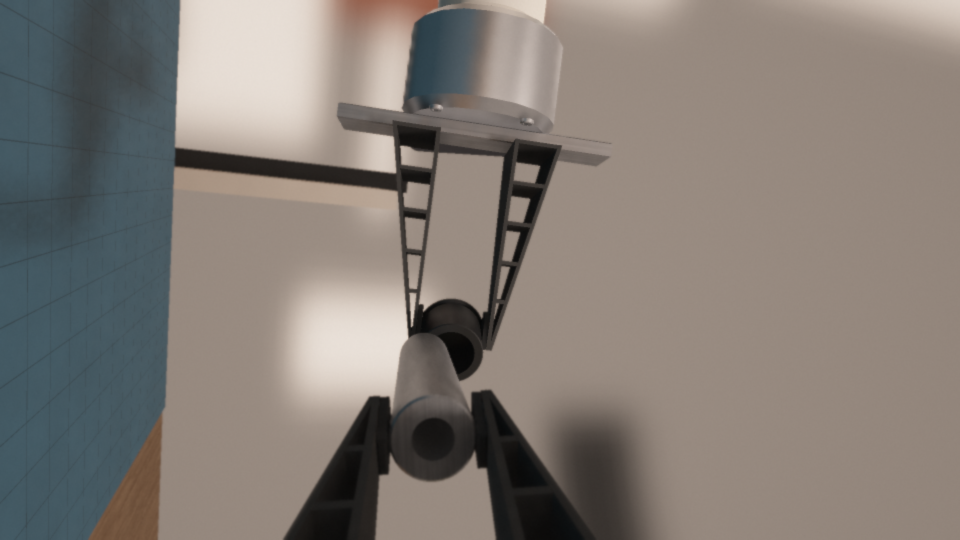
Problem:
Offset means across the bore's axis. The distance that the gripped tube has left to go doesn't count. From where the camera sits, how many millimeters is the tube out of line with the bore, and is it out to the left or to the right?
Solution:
9.9 mm, to the left

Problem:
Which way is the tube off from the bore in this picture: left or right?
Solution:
left

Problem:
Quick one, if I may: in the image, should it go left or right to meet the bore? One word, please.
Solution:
right

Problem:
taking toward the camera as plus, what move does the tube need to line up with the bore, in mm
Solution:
-2.0 mm

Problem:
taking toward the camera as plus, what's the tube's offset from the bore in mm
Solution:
+2.0 mm

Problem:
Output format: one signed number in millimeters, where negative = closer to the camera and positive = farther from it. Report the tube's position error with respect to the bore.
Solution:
-2.0

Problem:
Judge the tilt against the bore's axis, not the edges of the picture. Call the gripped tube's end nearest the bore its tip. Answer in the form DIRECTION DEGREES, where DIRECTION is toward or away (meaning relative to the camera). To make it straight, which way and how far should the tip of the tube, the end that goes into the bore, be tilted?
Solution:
toward 16

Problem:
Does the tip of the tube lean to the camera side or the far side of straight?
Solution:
It leans to the far side, by 16°.

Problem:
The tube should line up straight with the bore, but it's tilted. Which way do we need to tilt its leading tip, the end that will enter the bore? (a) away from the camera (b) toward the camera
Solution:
b

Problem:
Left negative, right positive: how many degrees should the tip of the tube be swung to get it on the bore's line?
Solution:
3°
